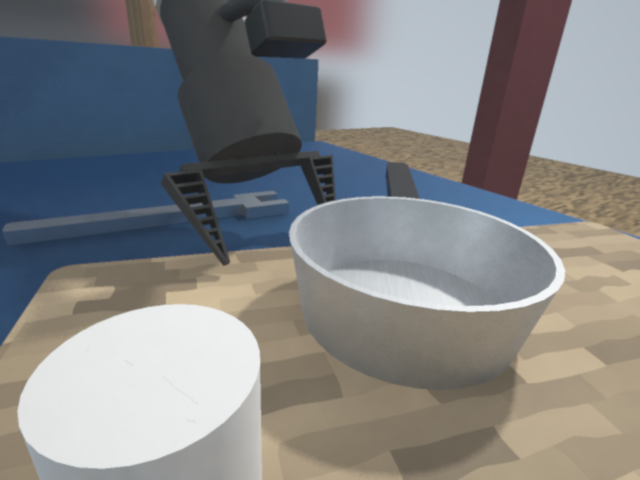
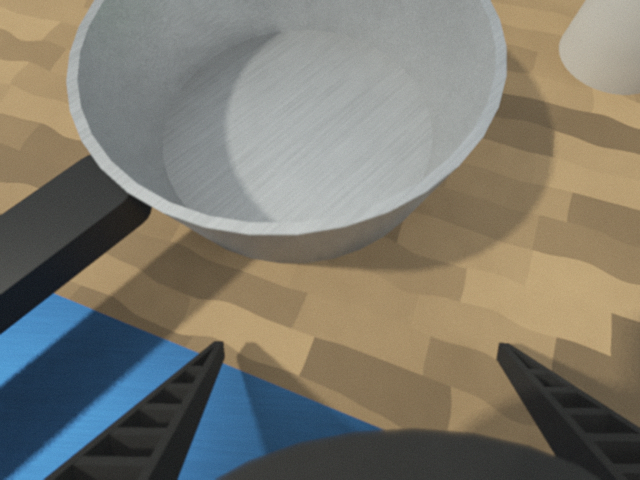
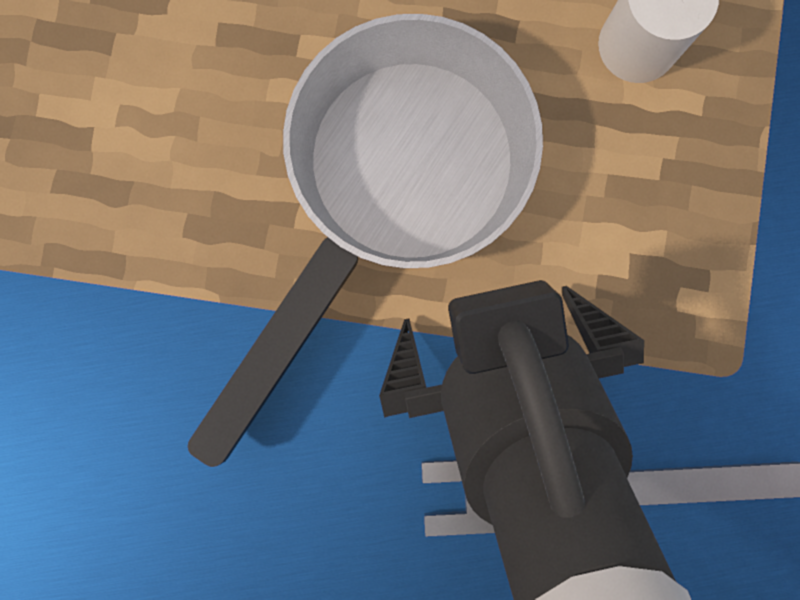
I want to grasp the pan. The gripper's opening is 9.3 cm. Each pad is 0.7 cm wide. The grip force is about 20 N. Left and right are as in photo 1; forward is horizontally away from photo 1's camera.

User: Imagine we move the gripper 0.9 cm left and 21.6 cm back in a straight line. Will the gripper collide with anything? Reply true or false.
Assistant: true
